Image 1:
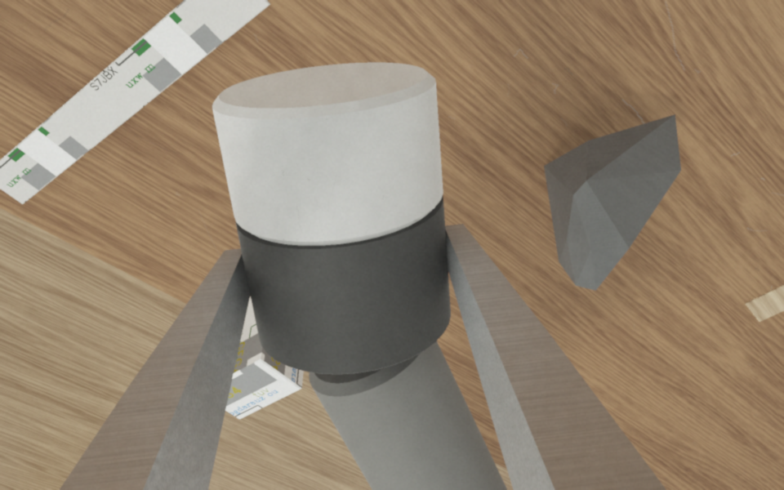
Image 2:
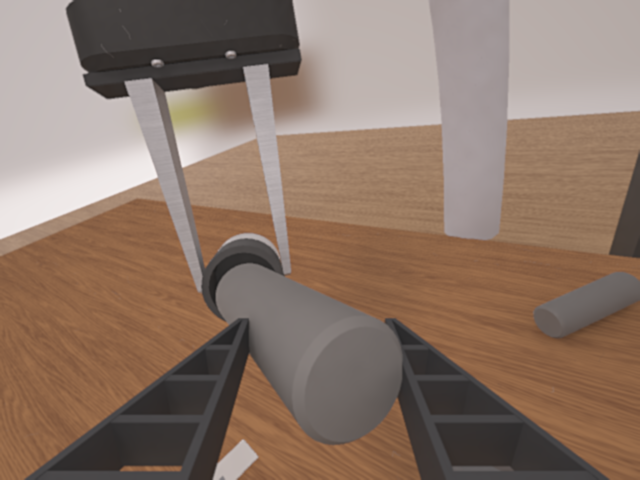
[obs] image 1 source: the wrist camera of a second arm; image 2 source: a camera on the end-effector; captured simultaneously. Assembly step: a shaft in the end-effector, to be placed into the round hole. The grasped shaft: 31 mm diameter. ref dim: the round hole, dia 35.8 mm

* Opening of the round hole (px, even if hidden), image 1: (355, 319)
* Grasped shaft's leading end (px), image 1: (364, 343)
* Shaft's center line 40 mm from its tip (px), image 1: (428, 464)
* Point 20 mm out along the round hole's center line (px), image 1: (364, 391)
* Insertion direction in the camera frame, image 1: [-0.09, -0.91, -0.41]
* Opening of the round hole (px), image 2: (244, 286)
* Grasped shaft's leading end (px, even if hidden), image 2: (247, 293)
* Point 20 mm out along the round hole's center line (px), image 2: (241, 298)
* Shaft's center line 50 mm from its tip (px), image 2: (282, 323)
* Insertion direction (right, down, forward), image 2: [-0.16, -0.15, 0.97]
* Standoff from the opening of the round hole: 8 mm
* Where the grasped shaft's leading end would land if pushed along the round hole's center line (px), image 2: (247, 289)
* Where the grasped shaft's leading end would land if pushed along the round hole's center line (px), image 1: (361, 314)

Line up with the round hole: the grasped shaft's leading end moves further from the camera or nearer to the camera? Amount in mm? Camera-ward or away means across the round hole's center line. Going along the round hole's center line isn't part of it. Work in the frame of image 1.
Nearer, 2 mm

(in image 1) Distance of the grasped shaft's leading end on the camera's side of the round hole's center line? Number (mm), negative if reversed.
-2

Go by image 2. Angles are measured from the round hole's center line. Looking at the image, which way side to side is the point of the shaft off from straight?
Left

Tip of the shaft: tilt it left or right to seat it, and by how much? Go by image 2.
Right by 16°
